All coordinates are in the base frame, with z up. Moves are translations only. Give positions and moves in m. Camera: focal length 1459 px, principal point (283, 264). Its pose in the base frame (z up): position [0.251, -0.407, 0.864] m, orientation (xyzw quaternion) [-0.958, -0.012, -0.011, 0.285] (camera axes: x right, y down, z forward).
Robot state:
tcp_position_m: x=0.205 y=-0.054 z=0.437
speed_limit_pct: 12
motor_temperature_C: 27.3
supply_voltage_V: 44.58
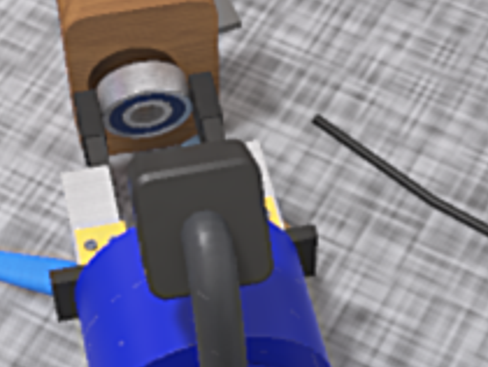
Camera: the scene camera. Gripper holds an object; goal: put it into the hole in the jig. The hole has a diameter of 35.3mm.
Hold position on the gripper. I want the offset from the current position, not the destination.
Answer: x=0.000 y=0.000 z=0.000
